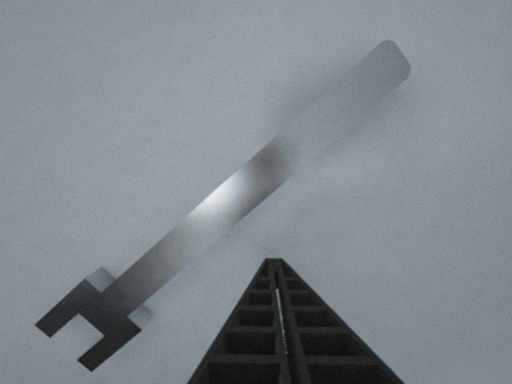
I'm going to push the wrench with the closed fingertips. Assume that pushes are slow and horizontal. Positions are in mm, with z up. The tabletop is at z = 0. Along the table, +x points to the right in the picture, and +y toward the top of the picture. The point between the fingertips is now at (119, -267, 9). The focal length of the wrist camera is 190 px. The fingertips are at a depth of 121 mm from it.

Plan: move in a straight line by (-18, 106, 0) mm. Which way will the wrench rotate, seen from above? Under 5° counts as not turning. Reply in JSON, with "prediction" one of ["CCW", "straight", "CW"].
{"prediction": "CCW"}

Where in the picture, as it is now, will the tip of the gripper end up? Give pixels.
(242, 86)

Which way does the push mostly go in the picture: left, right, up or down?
up

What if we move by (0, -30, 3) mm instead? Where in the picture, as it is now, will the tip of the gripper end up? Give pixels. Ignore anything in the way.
(273, 310)
